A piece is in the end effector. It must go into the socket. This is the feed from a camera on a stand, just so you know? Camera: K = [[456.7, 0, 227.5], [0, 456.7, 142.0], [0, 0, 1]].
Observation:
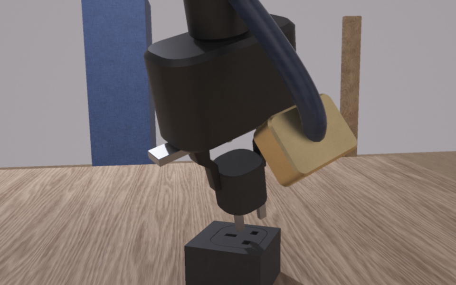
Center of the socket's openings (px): (239, 236)
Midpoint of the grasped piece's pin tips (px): (244, 217)
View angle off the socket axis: 69°
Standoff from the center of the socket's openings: 16 mm
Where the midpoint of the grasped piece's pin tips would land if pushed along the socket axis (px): (244, 237)
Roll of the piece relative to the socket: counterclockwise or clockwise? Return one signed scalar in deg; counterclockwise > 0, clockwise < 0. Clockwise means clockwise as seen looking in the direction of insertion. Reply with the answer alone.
-35
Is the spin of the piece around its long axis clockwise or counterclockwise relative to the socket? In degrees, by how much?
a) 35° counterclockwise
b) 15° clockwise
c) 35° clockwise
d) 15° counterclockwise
c
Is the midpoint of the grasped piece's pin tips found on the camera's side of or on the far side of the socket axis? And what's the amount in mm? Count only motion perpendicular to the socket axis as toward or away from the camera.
Camera's side, 2 mm
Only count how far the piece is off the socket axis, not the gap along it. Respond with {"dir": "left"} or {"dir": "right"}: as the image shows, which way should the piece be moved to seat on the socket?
{"dir": "left"}
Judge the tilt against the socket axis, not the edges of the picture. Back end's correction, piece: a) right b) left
a
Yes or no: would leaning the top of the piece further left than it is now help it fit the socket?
no
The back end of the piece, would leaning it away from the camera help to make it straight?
Yes
